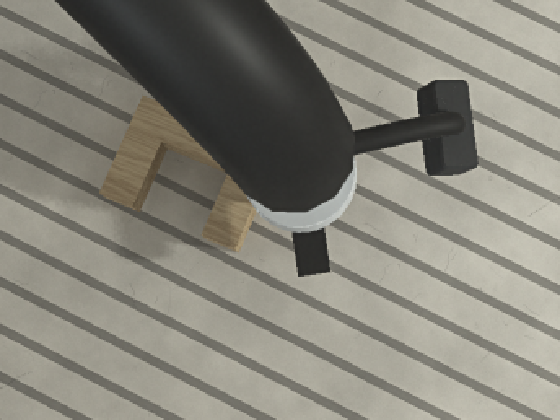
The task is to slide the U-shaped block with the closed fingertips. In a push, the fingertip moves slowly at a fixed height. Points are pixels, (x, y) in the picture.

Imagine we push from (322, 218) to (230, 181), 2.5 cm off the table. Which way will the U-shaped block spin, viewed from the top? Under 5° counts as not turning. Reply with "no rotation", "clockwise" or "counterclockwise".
no rotation
